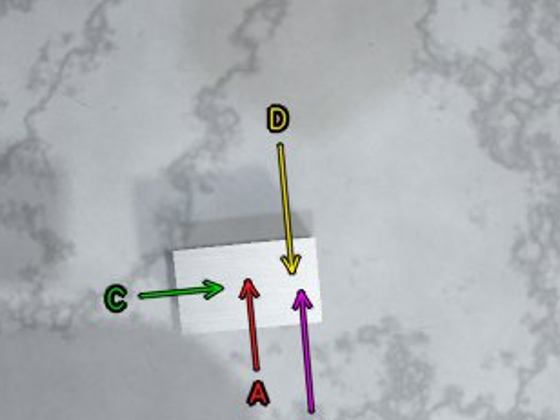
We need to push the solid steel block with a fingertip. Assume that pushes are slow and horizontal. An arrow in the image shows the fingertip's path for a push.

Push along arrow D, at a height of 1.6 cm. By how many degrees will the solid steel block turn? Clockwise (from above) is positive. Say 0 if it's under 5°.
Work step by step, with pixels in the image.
The push goes from (280, 145) to (292, 272).
In the image, it goes mostly down.
The center of mass is at (249, 283).
The push's line passes right of the center of mass.
Pushing down, right of the center of mass, turns it clockwise.
Answer: 30
